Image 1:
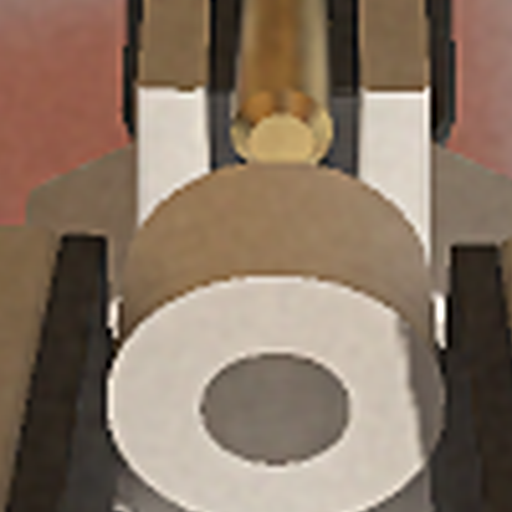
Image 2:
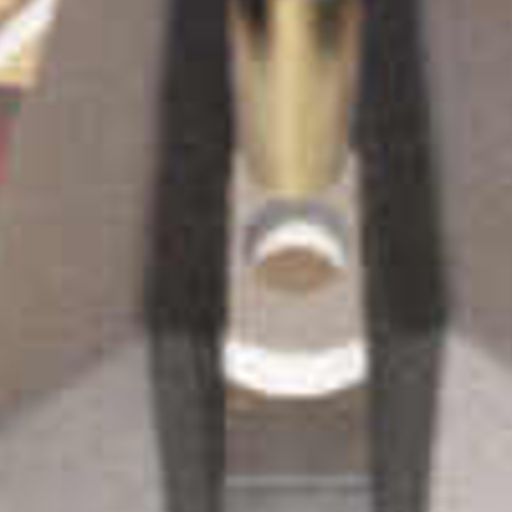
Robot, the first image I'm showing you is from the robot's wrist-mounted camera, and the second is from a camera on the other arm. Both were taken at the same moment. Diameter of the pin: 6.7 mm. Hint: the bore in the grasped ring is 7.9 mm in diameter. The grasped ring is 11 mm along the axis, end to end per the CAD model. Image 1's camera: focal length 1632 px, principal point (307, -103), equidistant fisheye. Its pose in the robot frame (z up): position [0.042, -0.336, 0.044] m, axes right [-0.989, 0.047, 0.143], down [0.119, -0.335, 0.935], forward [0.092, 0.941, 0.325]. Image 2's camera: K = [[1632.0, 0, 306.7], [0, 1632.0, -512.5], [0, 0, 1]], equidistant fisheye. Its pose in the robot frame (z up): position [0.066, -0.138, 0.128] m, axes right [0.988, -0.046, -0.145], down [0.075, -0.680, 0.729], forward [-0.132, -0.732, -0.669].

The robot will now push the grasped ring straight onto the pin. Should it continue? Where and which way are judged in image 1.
Yes. It's lined up and straight, so push it straight on.
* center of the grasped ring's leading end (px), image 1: (277, 286)
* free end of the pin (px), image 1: (281, 142)
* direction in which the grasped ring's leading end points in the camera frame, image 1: [-0.01, -0.39, 0.92]
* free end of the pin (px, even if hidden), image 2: (294, 160)
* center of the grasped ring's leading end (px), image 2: (296, 244)
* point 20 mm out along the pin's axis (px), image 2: (295, 266)
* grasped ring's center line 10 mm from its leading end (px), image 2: (295, 285)
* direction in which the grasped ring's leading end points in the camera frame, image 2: [0.01, -0.72, -0.69]
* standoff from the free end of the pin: 1.5 cm
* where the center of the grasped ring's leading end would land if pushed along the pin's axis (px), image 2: (296, 160)
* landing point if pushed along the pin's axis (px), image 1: (280, 141)
